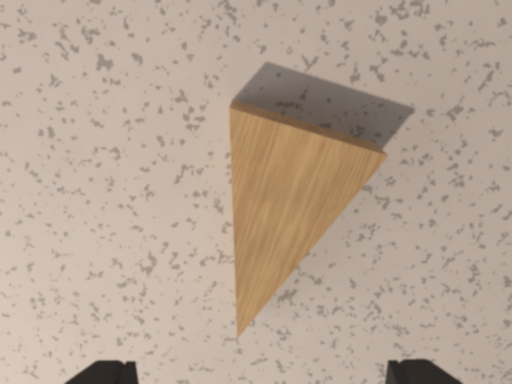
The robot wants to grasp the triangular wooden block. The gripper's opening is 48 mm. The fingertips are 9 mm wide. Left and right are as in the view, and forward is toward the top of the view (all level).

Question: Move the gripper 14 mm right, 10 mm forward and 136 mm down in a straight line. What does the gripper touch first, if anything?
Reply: The triangular wooden block
